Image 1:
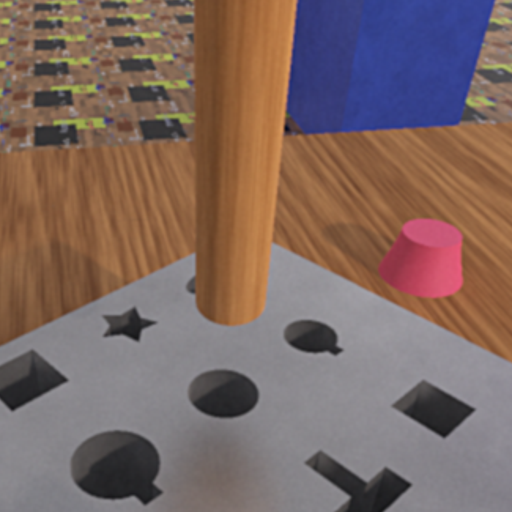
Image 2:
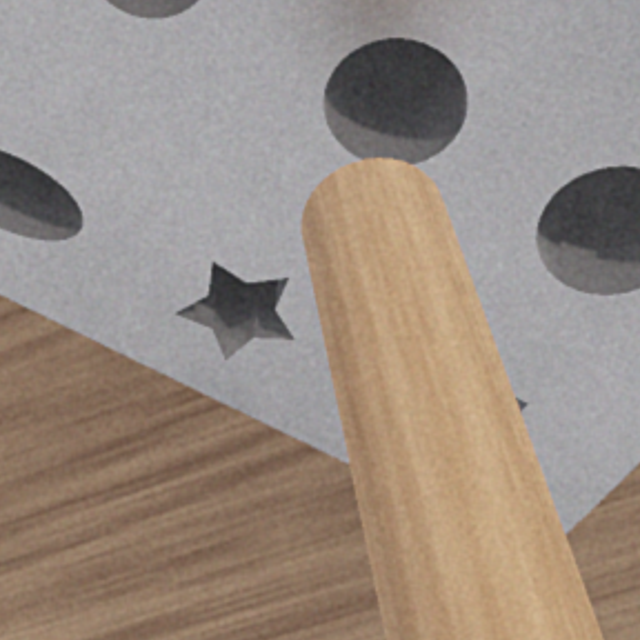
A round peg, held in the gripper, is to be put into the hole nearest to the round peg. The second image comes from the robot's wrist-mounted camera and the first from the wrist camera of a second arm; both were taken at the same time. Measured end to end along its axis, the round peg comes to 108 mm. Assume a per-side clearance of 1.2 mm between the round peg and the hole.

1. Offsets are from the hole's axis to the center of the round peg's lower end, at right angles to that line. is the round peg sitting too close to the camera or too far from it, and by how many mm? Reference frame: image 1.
too far from the camera, 3.9 mm

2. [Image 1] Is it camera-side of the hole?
No.

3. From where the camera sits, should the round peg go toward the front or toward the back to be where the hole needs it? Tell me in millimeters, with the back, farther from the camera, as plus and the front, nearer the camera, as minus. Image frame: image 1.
-3.9 mm

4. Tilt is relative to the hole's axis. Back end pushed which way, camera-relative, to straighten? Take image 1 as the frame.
Away from the camera.
